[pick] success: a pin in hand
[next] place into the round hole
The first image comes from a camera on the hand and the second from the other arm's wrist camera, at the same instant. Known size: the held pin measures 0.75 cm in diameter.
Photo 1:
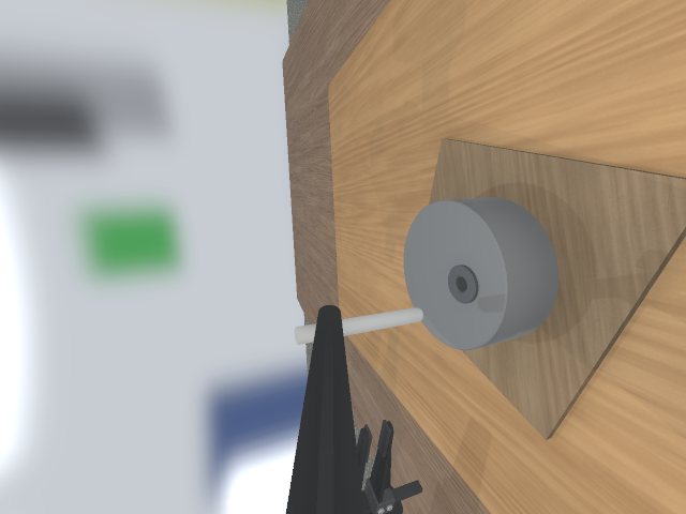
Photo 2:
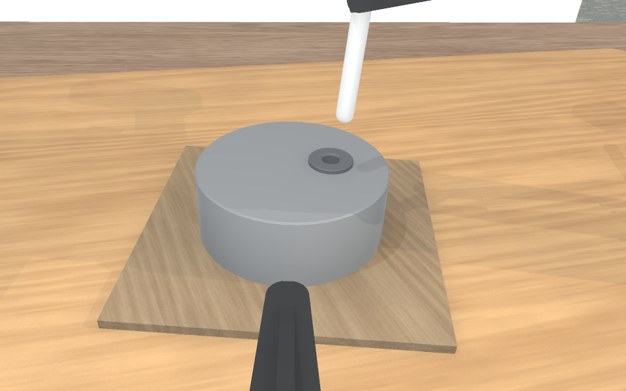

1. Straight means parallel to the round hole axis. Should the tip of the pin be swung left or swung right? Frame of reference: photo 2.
It should be swung right.
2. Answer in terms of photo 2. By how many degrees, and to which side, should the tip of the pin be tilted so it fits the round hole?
4° to the right
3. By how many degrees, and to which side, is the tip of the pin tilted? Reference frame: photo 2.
4° to the left
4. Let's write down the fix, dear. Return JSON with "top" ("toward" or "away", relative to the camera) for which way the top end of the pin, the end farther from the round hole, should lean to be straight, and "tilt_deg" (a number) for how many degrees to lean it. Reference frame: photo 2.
{"top": "toward", "tilt_deg": 6}
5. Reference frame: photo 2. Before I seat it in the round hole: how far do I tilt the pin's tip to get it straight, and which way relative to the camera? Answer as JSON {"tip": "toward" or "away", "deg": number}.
{"tip": "away", "deg": 6}
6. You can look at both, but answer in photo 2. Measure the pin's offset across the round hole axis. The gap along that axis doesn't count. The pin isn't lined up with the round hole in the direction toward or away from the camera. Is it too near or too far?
Too near
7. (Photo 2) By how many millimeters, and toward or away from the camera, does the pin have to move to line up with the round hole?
11.5 mm away from the camera.
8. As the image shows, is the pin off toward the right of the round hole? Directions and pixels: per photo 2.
Yes
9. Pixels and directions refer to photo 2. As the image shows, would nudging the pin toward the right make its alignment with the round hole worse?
Yes
